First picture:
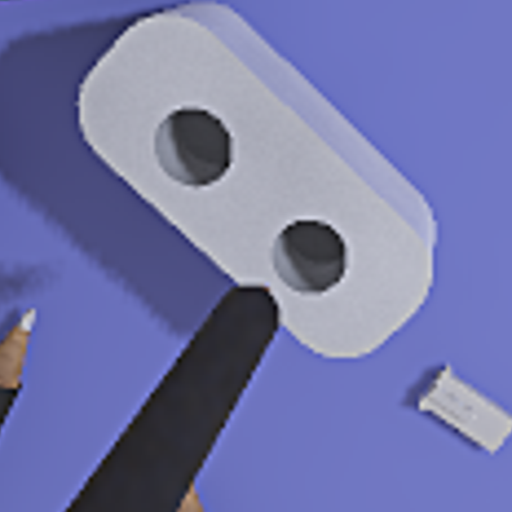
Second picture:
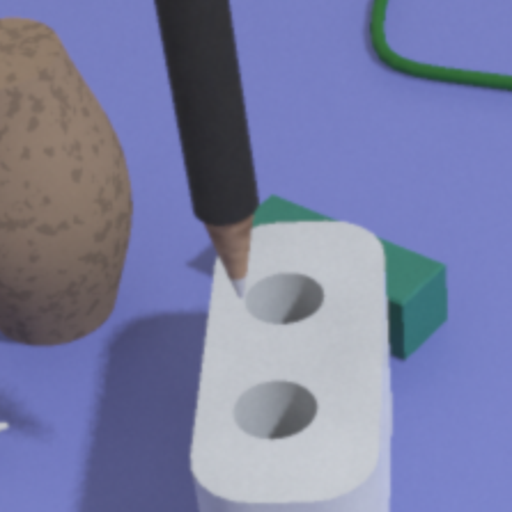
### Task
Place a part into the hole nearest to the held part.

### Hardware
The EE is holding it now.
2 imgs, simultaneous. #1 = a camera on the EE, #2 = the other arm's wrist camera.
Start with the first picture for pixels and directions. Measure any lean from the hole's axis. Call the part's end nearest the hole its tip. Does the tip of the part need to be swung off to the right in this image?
No.
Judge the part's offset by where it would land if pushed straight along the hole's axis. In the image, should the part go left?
No
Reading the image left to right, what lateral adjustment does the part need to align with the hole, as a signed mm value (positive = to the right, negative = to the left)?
+5 mm
